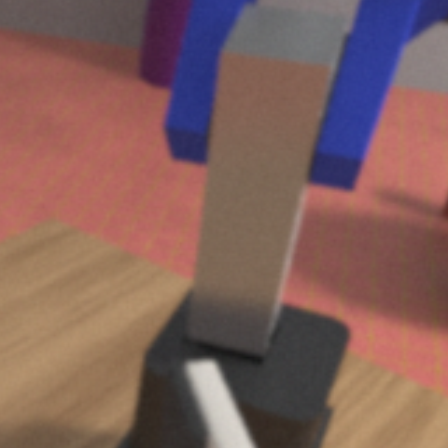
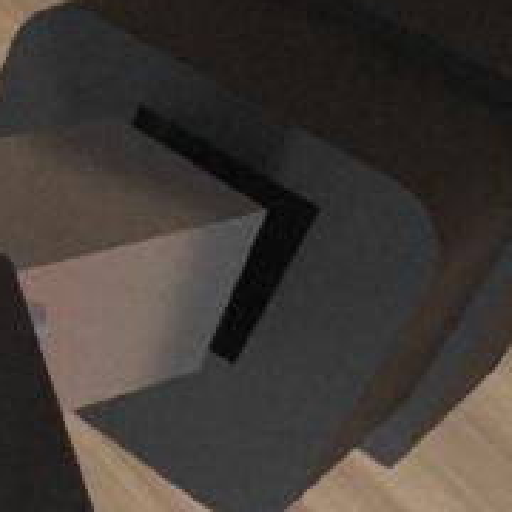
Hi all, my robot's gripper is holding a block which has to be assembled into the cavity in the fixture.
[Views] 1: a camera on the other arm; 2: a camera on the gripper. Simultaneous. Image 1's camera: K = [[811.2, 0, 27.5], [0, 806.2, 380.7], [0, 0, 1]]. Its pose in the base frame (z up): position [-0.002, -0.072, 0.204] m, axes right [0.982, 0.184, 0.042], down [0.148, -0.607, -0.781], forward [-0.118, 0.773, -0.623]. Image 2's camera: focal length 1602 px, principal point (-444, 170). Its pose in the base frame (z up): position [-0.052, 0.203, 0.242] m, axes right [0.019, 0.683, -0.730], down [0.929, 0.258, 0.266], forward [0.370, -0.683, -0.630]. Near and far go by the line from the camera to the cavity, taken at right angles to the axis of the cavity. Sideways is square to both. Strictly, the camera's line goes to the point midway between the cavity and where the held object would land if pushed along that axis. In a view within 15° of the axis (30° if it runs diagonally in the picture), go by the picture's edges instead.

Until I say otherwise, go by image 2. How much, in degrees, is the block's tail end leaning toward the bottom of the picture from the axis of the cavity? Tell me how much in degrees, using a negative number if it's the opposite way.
-11
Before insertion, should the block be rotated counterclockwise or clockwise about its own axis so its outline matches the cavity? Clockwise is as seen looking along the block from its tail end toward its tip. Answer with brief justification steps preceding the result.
Across its tip, its midline runs from (127, 317) to (189, 161)
Matched to the cavity, that would run from (122, 312) to (195, 165)
So it's rolled about 5° counterclockwise
=> Clockwise
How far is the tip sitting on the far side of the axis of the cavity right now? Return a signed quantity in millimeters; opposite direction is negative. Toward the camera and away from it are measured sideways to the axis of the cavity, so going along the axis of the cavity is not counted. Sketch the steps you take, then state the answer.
Image 2: tip at (157, 241), cavity at (186, 234)
Image 1: tip at (233, 320), cavity at (231, 333)
Let g be the gap along the axis, d the offset away from image 2's camera, and s the offset downward in image 2
s ≈ -1.0 mm
In image 2 it looks 3.1 mm out along the axis: 0.54 g + 0.84 d = 3.1
In image 1 it looks 3.6 mm out along the axis: 0.84 g - 0.33 d + 0.44 s = 3.6
Solving: g = 5.0 mm, d = 0.5 mm
=> 0.5
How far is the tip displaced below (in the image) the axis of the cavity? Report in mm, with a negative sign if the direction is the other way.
-1.0
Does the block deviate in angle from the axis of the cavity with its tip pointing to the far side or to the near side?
Near side
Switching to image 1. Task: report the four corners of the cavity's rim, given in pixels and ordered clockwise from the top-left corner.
(205, 302), (281, 325), (260, 366), (180, 341)
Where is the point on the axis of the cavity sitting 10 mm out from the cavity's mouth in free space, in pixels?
(238, 303)
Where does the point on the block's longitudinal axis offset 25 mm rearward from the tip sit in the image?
(246, 252)
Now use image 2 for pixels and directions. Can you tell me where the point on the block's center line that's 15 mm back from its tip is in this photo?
(67, 264)
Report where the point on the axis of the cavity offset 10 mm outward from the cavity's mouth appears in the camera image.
(144, 260)
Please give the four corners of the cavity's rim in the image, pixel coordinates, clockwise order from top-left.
(140, 103), (321, 207), (233, 365), (69, 257)
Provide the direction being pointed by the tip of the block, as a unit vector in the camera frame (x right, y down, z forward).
[0.85, -0.14, 0.50]
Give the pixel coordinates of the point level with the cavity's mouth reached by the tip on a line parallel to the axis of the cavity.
(178, 228)
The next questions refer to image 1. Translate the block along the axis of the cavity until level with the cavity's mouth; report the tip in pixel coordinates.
(230, 334)
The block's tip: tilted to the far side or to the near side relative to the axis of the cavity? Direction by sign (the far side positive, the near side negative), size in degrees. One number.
12
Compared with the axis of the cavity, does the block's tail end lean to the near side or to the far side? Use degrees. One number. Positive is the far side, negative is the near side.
-12
